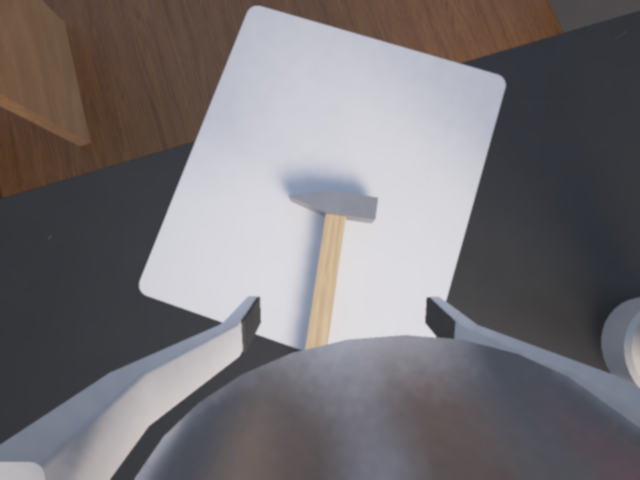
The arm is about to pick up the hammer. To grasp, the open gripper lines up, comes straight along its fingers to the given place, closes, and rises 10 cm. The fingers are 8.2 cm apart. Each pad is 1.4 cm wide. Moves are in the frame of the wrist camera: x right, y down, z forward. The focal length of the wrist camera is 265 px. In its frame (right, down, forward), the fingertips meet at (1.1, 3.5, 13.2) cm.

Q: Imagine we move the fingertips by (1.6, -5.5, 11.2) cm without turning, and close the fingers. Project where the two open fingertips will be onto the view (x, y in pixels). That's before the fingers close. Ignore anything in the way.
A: (305, 218) and (394, 218)

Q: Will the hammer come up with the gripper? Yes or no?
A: Yes
